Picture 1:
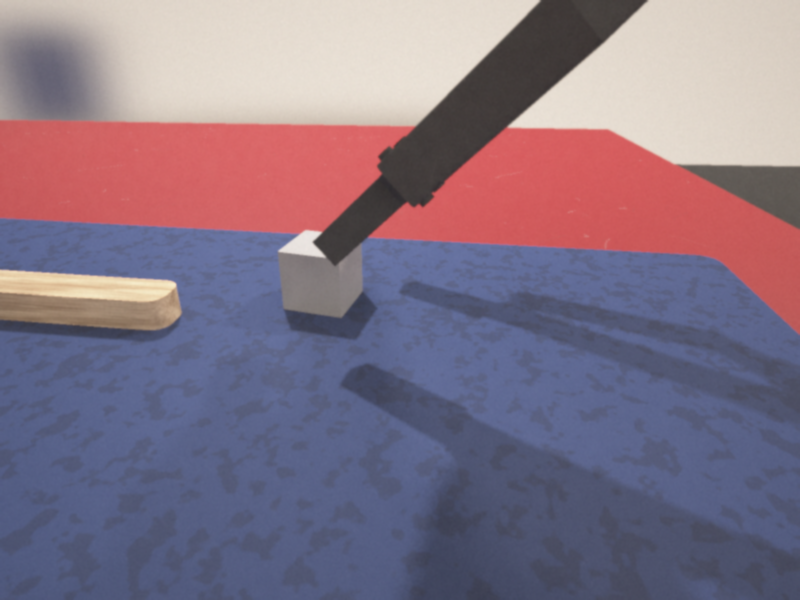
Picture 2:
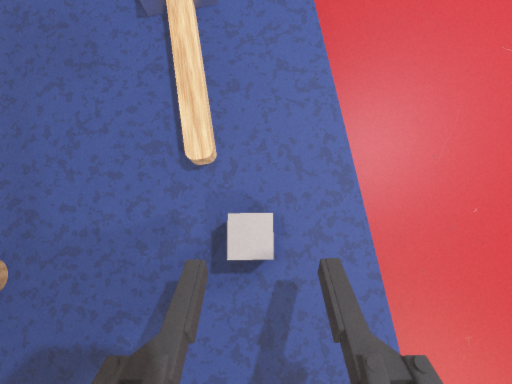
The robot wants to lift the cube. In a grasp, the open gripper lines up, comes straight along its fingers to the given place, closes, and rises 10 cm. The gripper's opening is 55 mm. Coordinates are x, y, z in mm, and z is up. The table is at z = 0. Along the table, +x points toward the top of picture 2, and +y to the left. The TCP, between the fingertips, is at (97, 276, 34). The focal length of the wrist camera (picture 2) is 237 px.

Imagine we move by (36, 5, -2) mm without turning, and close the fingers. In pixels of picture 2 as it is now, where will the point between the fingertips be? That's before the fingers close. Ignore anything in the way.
(252, 195)

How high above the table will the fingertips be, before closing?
33 mm

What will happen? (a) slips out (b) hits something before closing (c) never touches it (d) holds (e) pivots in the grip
c

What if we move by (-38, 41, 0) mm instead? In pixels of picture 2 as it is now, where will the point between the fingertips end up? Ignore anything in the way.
(176, 348)
